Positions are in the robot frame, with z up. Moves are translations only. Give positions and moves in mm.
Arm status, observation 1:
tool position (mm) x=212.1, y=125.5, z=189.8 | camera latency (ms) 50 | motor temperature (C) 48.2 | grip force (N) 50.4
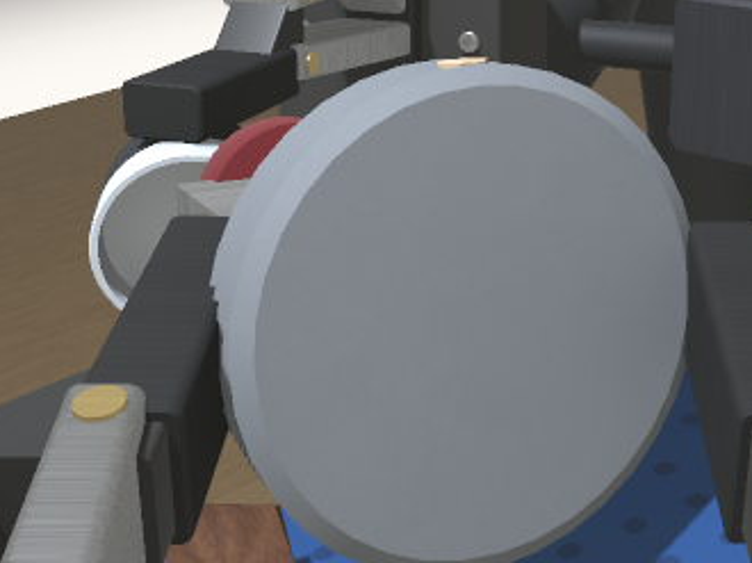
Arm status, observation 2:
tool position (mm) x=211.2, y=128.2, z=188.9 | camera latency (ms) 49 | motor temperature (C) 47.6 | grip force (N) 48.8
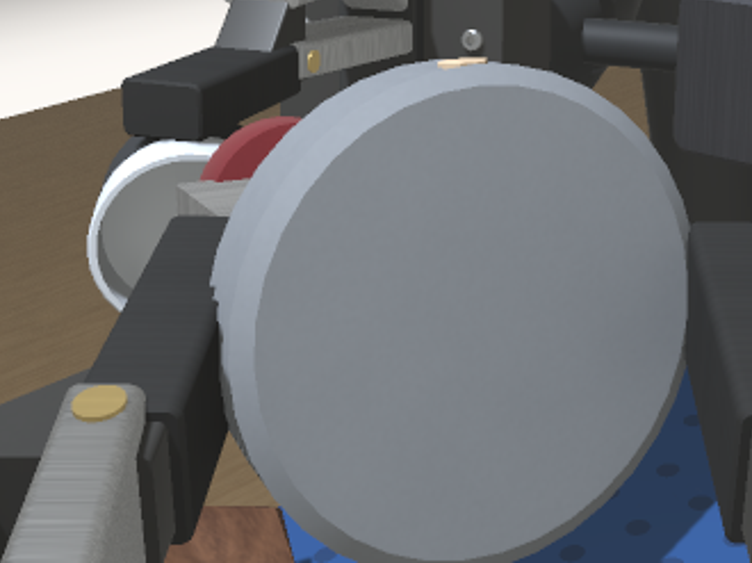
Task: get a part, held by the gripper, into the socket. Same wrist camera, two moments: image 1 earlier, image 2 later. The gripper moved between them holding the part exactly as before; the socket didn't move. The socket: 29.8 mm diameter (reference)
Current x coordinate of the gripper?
211.2
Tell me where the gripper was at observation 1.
x=212.1, y=125.5, z=189.8
